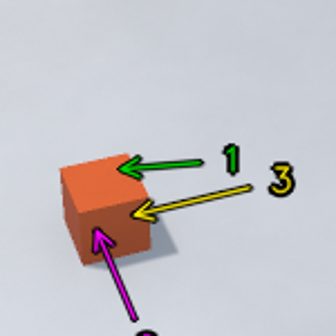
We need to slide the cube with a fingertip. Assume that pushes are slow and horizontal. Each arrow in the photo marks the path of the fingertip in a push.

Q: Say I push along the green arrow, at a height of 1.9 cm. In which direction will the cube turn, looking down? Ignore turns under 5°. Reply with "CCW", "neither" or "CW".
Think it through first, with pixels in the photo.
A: The push goes from (200, 162) to (121, 169).
In the photo, it goes mostly left.
The center of mass is at (105, 209). Projected to the push's height, it's at (104, 193).
The push's line passes above the center of mass.
Pushing left, above the center of mass, turns it counterclockwise.
Answer: CCW
